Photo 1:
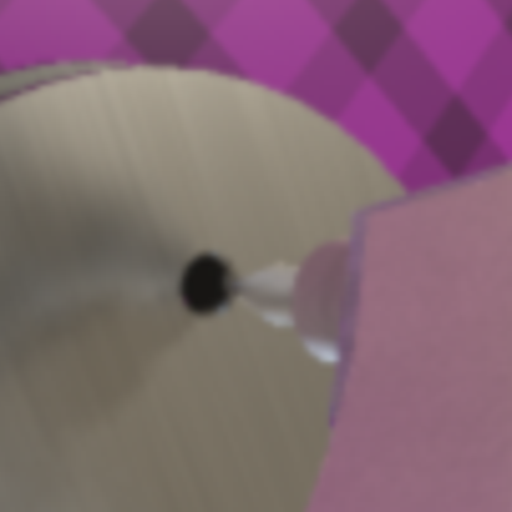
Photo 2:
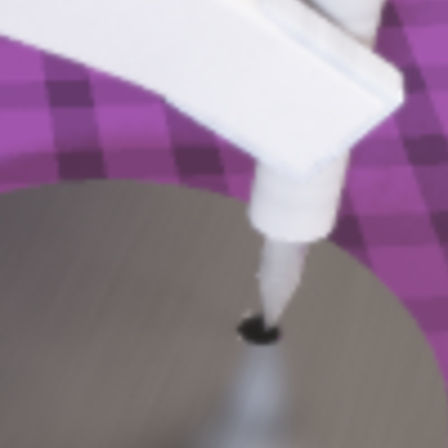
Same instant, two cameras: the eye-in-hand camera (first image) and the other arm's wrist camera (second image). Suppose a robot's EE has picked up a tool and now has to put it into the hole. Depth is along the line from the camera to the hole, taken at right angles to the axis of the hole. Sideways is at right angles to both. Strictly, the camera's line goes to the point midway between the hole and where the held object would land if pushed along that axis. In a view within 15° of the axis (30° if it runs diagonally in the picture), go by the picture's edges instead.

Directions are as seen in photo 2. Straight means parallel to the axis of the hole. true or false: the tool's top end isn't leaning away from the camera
false
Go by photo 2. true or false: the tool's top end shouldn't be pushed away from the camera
true
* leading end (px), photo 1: x=229, y=288
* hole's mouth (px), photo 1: x=209, y=285
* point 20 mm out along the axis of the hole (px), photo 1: x=329, y=318
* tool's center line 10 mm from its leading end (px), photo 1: x=284, y=294
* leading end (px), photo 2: x=269, y=326
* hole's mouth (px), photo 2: x=260, y=327
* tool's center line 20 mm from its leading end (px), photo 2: x=291, y=213
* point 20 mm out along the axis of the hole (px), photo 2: x=277, y=224
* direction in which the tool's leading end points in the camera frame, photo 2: [-0.05, 0.69, 0.72]
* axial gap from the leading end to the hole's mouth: 1.4 mm
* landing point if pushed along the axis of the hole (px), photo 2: x=268, y=333
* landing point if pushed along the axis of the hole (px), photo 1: x=222, y=285
